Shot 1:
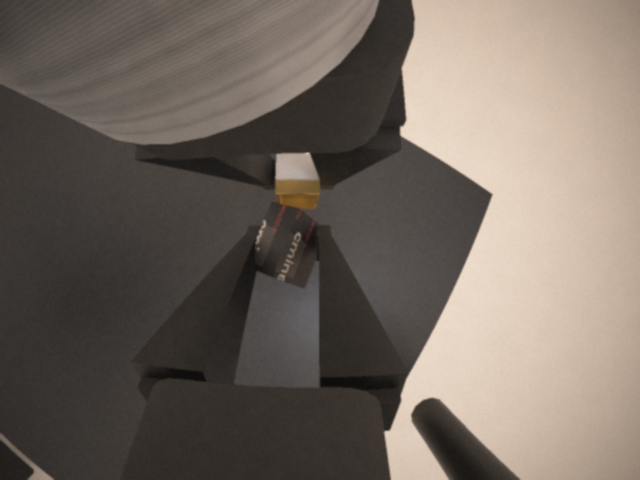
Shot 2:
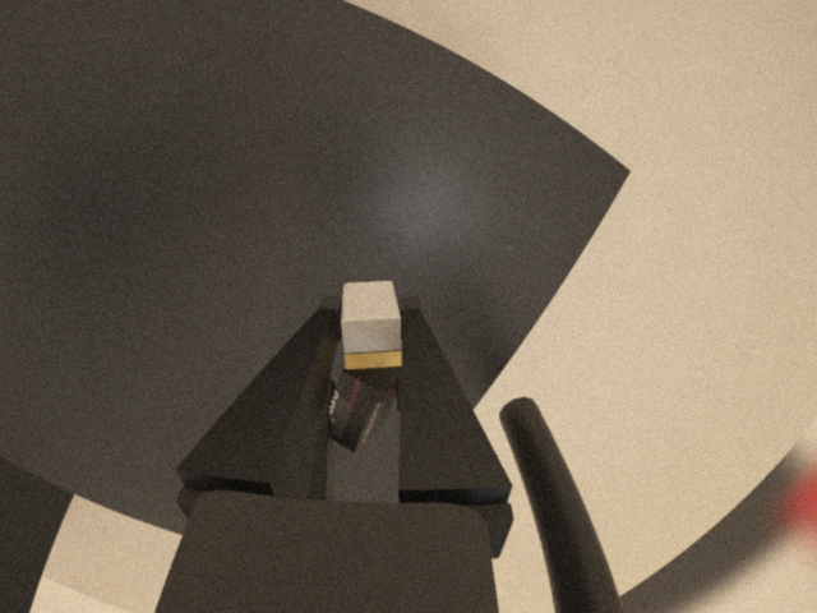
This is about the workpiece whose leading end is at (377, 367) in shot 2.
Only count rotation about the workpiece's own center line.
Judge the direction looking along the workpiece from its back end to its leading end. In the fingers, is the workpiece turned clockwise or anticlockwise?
anticlockwise

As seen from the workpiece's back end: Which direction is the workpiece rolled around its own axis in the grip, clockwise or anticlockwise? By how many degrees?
26° anticlockwise
